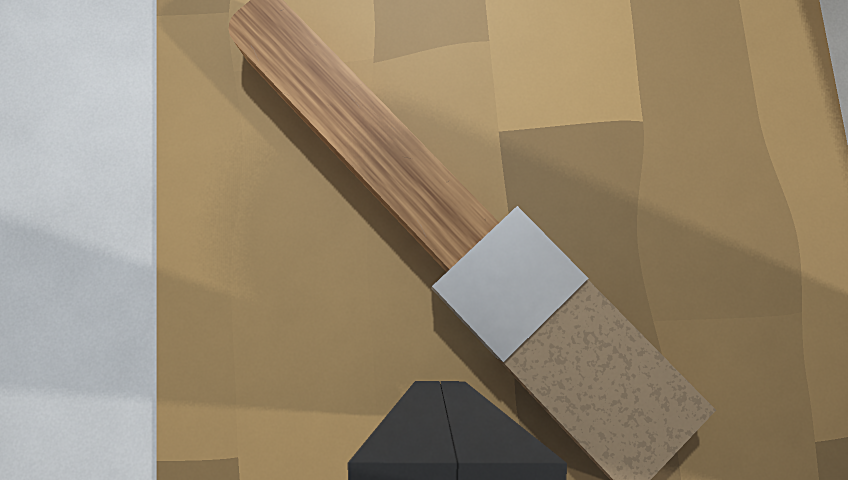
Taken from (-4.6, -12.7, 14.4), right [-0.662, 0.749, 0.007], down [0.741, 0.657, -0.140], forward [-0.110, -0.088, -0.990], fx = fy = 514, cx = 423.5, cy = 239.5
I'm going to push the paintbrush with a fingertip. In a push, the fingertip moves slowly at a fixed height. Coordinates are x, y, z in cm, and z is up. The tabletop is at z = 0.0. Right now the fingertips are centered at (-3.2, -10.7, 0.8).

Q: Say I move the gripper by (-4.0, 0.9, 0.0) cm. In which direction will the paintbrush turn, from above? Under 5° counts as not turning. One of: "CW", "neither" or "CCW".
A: CCW
